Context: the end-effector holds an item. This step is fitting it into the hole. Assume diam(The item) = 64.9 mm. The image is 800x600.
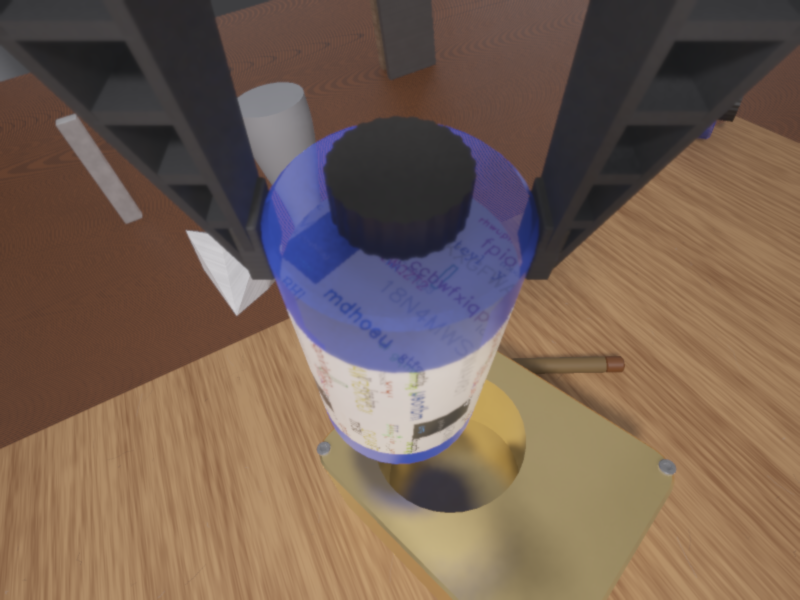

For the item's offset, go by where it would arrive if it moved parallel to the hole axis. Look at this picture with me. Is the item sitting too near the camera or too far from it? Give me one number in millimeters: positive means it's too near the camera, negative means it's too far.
-14.7 mm

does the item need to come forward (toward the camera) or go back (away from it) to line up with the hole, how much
forward, 14.7 mm

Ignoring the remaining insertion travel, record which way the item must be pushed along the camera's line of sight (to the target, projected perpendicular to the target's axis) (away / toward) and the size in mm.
Toward, 14.7 mm

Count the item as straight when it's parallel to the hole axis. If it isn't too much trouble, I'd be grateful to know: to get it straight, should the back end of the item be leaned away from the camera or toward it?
Away

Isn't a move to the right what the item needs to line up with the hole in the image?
Yes

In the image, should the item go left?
No

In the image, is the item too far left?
Yes

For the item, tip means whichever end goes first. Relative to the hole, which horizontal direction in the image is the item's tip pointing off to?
Left
